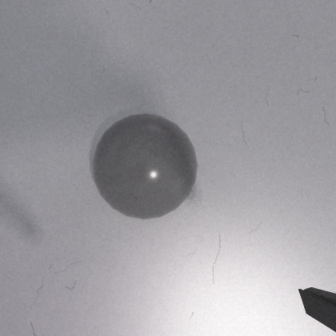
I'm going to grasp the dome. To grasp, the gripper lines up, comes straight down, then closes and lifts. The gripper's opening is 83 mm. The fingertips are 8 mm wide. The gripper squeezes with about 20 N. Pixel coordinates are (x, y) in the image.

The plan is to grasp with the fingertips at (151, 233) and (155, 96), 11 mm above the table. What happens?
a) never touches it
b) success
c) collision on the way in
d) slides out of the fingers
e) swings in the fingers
b
